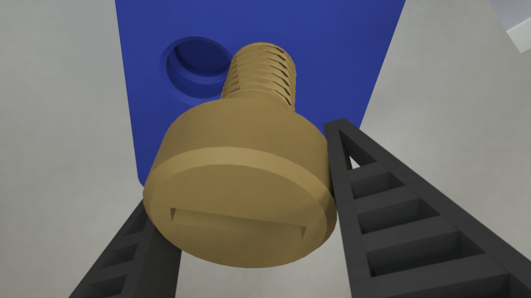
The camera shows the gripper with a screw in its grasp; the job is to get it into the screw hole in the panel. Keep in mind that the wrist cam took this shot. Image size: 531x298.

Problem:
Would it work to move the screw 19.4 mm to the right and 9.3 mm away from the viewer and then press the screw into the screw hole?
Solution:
No. That move goes the wrong way. Swing the screw's rear end 5 deg to the right and 5 deg toward the viewer, pivoting on its tip. Move the screw 19.4 mm to the left and 9.3 mm away from the viewer. Then push it straight in.
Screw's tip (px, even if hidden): (262, 70)
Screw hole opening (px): (198, 73)
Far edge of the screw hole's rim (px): (197, 101)
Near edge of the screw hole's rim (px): (200, 43)
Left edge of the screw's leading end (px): (232, 64)
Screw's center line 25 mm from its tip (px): (254, 125)
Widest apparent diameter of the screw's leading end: 61 px
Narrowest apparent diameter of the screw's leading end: 52 px
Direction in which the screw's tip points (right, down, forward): [0.08, -0.70, 0.71]
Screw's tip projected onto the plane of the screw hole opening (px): (262, 56)
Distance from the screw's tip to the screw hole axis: 21.5 mm
